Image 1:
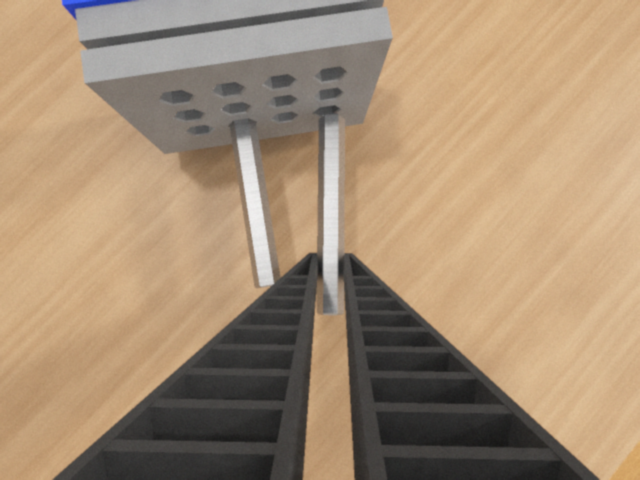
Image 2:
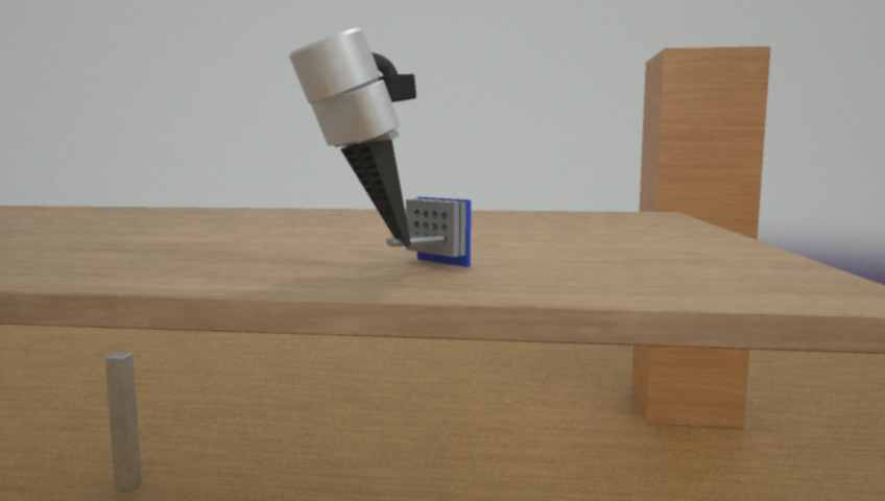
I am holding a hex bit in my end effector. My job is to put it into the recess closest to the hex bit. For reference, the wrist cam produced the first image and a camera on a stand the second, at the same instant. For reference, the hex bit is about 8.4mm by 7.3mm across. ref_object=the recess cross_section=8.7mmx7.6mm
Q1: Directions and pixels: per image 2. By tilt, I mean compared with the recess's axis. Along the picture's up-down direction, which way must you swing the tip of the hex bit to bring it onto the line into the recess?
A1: Upward
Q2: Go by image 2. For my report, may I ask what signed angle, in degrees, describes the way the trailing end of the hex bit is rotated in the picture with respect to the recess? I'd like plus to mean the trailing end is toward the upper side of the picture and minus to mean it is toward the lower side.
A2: +2.4°
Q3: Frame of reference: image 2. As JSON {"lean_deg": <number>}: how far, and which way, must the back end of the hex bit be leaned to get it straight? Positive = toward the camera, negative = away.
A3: {"lean_deg": 10.0}
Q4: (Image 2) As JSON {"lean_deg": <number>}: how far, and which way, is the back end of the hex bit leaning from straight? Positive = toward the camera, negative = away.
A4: {"lean_deg": -10.0}
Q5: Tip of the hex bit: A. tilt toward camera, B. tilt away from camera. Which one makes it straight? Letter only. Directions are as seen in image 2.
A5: B
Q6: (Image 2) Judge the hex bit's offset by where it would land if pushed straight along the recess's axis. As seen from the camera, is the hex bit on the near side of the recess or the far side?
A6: near
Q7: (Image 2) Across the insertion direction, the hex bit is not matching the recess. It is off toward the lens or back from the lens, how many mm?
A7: Toward the lens, 1.3 mm.
